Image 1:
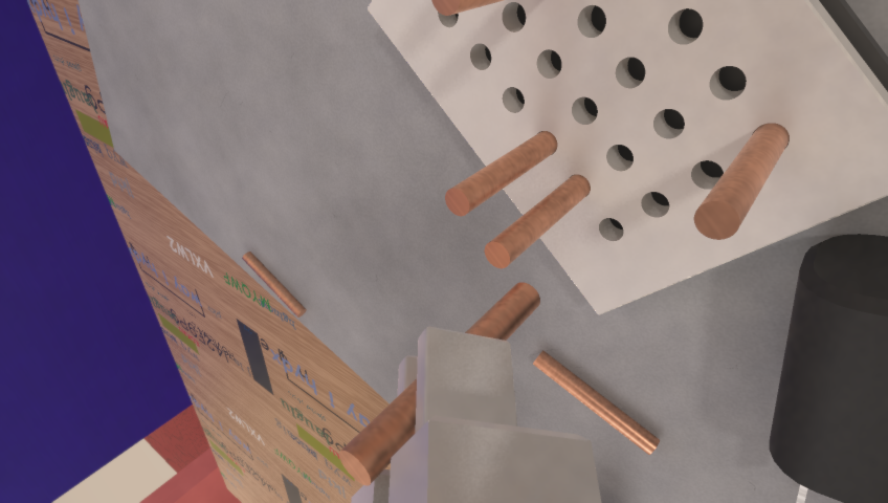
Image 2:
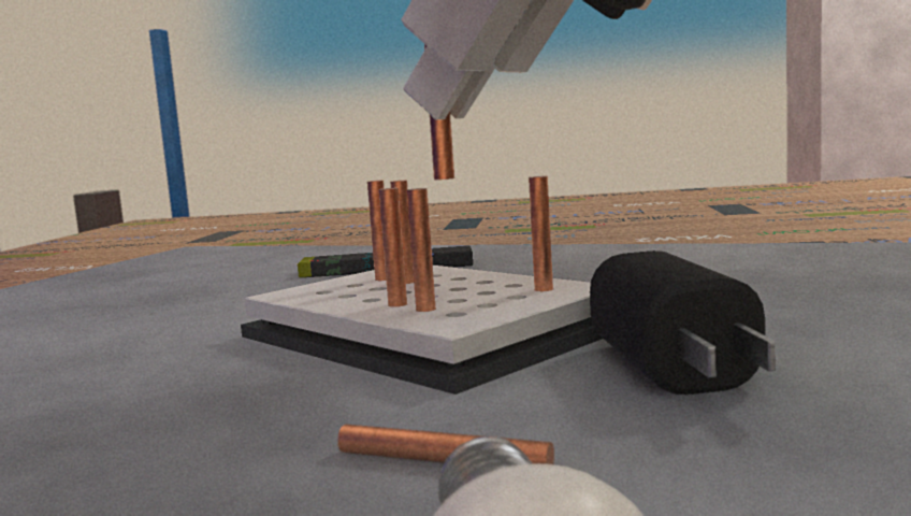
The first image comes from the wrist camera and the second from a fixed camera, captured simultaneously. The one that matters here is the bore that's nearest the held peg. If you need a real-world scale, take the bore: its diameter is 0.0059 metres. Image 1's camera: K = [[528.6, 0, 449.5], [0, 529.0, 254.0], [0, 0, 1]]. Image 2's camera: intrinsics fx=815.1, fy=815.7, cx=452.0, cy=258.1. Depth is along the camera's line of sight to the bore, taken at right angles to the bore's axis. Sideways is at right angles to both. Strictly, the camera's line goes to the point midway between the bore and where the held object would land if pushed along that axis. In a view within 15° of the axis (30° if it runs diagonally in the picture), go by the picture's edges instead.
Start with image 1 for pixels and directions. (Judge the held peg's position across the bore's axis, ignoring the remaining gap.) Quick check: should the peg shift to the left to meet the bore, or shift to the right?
It should shift to the right.
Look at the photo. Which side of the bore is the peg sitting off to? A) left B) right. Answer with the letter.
A
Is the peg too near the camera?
Yes
